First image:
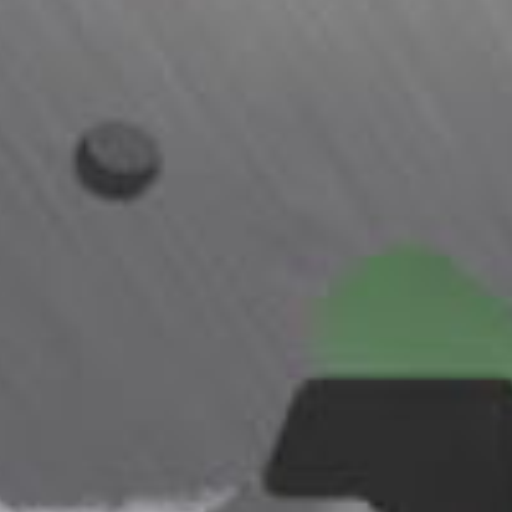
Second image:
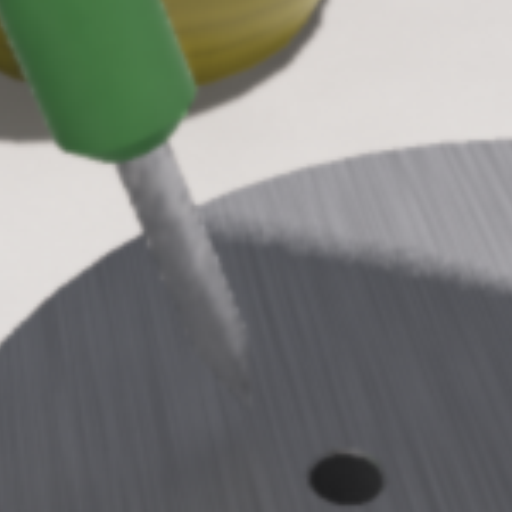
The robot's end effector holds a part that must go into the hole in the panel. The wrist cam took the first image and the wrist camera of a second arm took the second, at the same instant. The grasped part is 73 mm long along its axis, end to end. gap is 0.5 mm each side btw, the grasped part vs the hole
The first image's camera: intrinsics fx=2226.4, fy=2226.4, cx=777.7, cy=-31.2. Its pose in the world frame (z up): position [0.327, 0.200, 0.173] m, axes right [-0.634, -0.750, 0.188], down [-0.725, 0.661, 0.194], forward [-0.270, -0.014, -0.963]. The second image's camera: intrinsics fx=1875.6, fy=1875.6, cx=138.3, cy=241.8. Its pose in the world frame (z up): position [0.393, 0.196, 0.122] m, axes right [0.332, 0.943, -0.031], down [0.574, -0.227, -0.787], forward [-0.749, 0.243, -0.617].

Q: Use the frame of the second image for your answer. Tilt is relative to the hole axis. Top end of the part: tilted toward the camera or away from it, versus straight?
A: Away

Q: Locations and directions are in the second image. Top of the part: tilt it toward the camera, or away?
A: Toward

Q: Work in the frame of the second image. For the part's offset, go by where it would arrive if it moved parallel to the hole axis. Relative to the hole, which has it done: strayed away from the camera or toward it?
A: away

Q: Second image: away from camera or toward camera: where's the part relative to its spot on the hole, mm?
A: away from camera, 5.2 mm

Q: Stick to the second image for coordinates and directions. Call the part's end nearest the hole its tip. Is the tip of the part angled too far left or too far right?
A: Too far right
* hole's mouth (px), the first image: [115, 164]
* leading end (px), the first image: [247, 207]
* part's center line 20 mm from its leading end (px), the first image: [358, 301]
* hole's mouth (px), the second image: [346, 476]
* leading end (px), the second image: [248, 406]
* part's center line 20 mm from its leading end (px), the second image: [154, 184]
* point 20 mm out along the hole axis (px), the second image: [358, 262]
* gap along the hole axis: 1.6 mm
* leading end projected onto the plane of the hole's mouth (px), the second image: [248, 422]
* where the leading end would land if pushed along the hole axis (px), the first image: [248, 200]

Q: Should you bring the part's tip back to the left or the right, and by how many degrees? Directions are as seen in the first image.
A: The right, 21°

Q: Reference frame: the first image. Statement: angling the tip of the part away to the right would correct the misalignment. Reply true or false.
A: true
